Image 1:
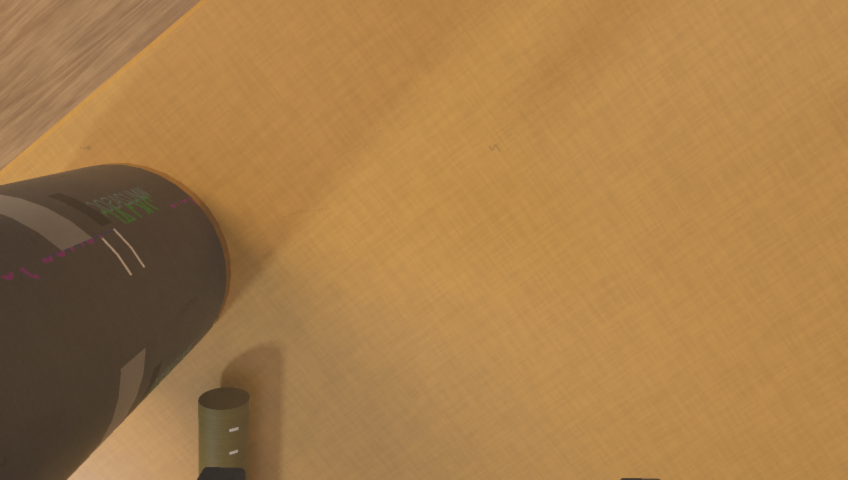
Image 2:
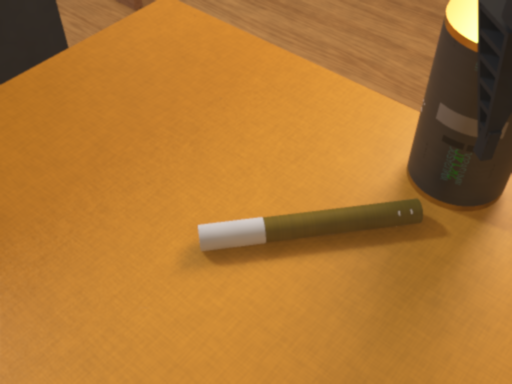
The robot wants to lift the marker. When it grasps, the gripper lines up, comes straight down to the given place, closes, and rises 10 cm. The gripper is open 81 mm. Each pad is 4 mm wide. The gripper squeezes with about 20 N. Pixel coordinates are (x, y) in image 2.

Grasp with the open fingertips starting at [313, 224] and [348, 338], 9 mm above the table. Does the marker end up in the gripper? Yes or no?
No
